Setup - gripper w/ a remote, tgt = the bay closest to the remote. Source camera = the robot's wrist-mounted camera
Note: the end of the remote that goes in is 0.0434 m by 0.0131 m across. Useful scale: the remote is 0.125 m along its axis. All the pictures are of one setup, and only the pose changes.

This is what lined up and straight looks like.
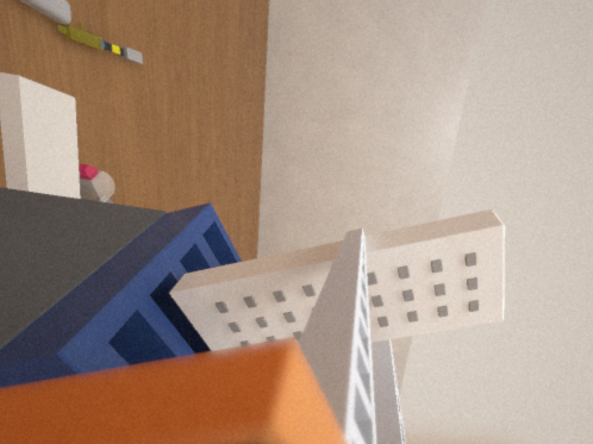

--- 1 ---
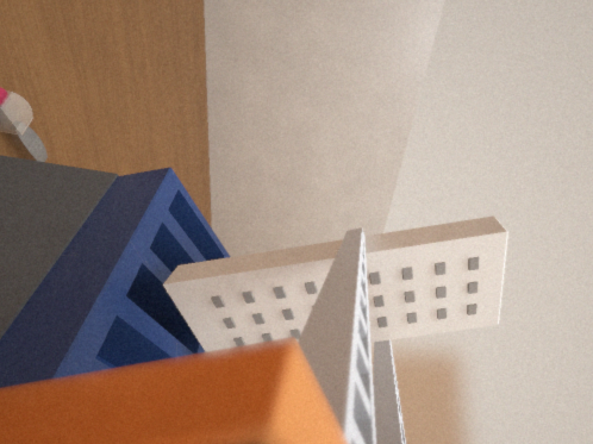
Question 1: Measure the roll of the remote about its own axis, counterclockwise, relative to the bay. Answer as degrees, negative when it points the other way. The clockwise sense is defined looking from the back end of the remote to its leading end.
-15.3
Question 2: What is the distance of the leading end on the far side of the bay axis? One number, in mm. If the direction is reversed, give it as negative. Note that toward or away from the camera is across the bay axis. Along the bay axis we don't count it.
-3
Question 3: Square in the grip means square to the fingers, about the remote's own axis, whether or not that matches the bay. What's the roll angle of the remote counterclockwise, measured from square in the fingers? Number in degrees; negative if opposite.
+0.1
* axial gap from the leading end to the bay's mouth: 12 mm
